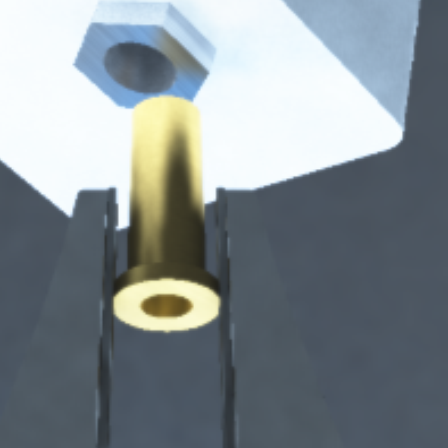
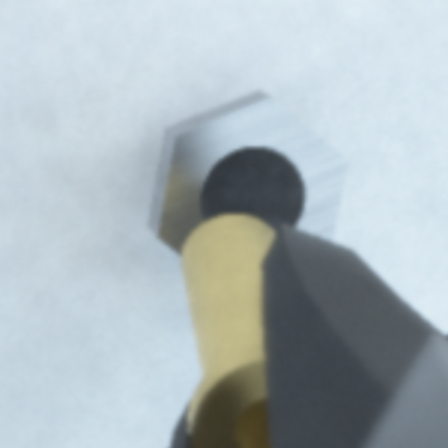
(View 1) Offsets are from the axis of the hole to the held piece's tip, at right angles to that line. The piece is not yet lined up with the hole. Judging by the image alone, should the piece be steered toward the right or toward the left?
Toward the left
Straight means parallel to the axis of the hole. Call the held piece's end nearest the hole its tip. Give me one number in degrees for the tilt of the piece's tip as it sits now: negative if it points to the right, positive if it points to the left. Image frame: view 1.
+15°
